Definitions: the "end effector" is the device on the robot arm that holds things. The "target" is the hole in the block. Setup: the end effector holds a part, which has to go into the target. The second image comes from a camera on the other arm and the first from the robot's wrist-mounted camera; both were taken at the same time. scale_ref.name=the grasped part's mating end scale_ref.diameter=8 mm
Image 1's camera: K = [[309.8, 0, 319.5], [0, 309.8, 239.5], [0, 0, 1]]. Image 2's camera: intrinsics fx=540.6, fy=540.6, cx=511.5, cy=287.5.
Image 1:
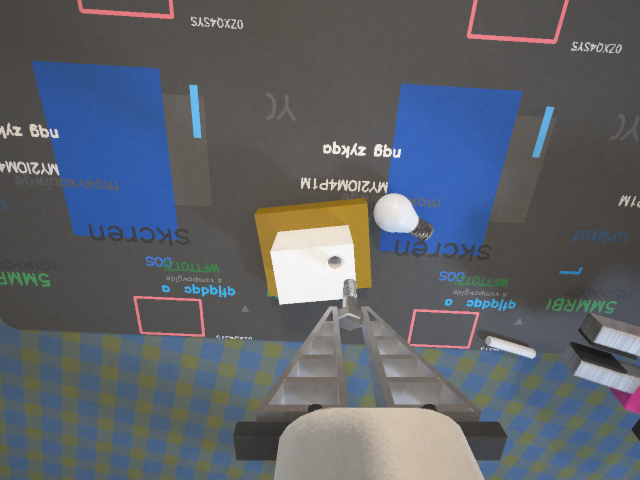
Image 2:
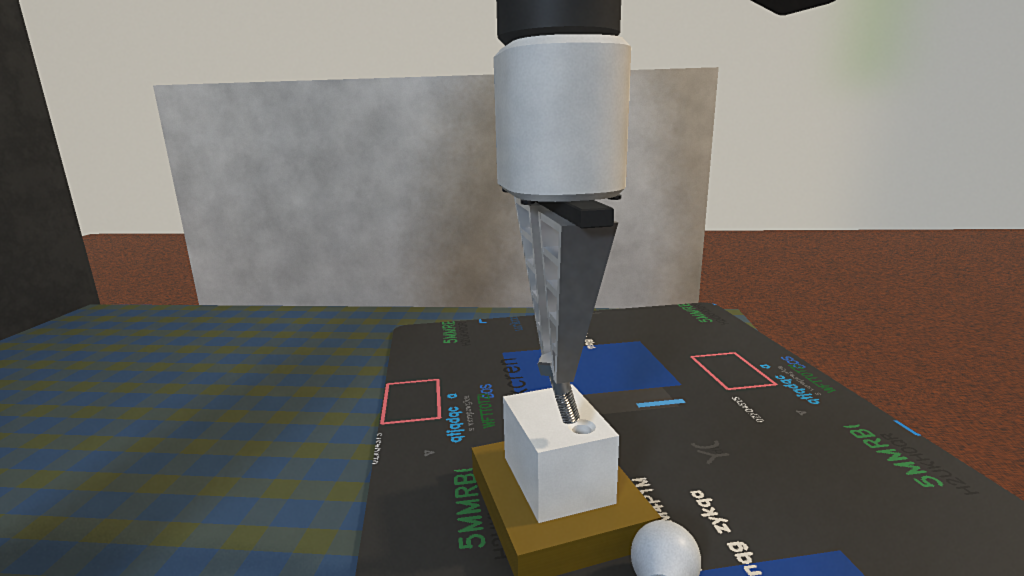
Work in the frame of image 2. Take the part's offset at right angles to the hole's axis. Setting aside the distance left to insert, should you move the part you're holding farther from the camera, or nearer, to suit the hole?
Farther

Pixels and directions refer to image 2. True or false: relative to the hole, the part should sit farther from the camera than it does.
True

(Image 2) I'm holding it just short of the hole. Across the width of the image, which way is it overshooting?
To the left.

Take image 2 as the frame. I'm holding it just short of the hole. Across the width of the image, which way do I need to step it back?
To the right.

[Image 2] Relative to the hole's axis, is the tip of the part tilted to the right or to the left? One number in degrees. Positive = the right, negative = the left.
15

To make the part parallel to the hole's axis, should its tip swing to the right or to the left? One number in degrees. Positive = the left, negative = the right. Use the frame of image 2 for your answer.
15
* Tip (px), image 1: (349, 282)
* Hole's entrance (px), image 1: (334, 263)
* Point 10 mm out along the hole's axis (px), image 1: (335, 271)
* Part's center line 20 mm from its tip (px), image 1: (349, 307)
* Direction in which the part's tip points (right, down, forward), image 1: [0.09, -0.58, 0.81]
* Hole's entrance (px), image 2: (581, 426)
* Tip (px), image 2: (571, 419)
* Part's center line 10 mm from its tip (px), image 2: (565, 399)
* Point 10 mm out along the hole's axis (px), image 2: (582, 407)
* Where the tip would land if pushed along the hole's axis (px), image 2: (571, 439)
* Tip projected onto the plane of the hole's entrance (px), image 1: (348, 275)

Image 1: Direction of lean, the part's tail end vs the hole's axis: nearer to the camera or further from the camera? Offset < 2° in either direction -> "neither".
Further

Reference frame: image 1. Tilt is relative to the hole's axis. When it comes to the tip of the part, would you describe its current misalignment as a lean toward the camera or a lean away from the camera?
Toward
